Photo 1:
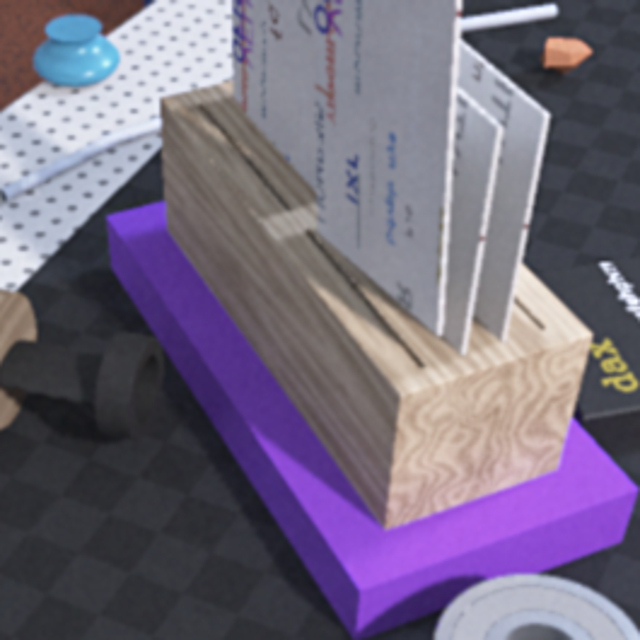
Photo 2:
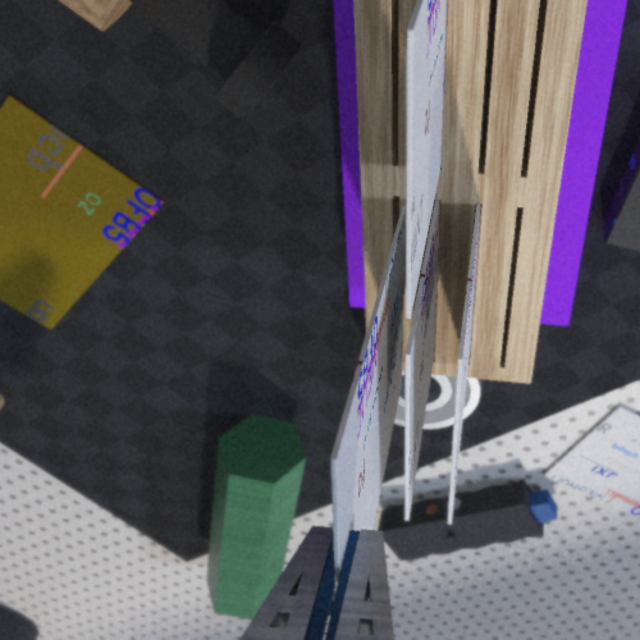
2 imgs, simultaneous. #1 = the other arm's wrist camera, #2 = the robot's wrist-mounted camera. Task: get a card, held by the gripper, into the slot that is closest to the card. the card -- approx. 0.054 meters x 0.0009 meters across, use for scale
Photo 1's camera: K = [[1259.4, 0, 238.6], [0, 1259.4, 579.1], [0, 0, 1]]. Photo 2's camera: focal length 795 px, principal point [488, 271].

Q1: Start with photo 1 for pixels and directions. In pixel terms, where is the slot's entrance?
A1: [361, 294]
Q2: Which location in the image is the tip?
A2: [375, 280]
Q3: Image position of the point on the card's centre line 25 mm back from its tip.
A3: [377, 169]
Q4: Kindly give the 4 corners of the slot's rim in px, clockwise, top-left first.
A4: [305, 232], [310, 230], [424, 363], [418, 365]
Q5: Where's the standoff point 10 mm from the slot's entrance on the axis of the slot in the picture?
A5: [364, 256]
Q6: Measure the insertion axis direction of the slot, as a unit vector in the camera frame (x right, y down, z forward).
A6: [0.01, 0.65, 0.76]
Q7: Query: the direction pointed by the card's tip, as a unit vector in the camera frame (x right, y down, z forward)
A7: [0.05, 0.75, 0.66]
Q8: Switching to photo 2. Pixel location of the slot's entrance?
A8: [396, 284]
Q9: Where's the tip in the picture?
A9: [402, 300]
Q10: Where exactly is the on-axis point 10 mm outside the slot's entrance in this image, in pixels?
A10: [390, 309]
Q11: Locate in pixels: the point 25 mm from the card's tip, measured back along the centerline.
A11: [388, 358]
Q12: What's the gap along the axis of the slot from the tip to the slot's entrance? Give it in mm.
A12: 4.2 mm
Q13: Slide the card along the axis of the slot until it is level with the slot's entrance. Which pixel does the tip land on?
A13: [404, 290]
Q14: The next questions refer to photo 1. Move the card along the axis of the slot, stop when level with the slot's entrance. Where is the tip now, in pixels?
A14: [373, 296]
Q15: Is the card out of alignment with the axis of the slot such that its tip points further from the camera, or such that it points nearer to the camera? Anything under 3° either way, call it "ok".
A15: nearer
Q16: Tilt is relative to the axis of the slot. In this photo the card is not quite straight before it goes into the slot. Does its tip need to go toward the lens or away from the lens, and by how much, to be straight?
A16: Away from the lens, 8°
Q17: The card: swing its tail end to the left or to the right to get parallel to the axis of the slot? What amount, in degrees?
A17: 4° right
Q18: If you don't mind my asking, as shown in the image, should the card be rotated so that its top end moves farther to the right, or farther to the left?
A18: Its top end should move 4° farther to the right.
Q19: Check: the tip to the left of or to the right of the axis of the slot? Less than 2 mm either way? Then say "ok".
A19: right
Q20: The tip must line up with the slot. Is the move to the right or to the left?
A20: left
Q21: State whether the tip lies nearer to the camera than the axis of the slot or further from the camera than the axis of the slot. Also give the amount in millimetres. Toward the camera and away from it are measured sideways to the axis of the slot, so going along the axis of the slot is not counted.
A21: 0.4 mm nearer
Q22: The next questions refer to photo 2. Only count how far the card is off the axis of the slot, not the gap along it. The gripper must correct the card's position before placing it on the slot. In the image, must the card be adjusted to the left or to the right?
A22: To the left
